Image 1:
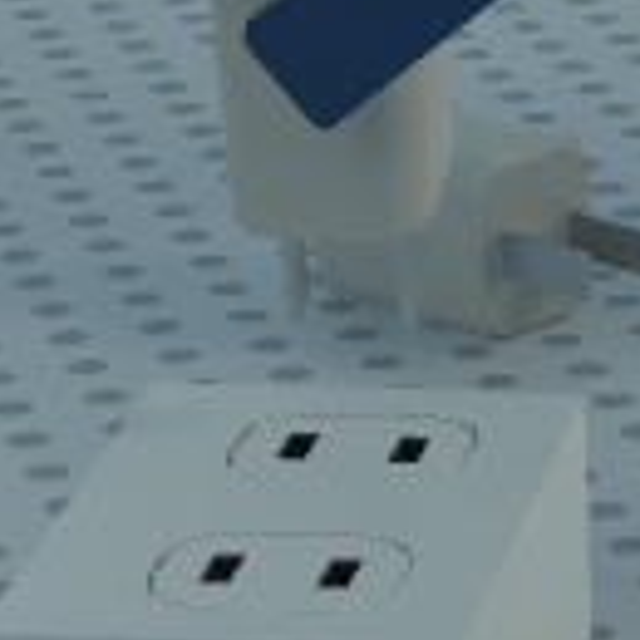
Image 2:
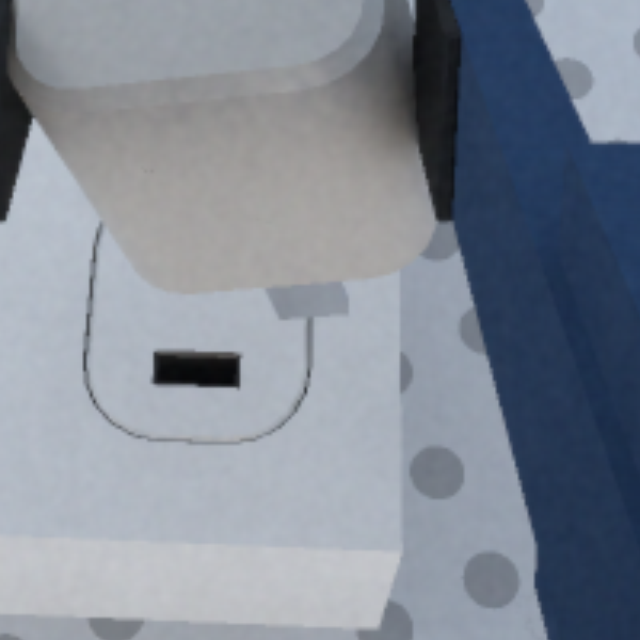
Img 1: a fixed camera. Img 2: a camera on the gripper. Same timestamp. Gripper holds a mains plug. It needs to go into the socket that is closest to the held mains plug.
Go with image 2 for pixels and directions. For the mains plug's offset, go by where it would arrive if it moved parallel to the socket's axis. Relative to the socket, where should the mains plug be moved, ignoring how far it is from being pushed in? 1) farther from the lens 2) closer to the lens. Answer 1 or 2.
2
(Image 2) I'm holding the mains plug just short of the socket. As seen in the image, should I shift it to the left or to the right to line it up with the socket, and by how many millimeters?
To the left, 10.5 mm
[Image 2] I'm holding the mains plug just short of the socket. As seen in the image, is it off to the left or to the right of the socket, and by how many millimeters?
To the right, 10.5 mm
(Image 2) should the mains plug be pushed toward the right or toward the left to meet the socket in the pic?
toward the left
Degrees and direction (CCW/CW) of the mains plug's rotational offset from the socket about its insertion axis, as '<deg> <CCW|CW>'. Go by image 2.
2 CCW
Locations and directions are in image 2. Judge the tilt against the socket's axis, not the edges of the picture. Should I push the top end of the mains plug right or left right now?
Right
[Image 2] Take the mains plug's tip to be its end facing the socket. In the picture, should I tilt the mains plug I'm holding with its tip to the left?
Yes
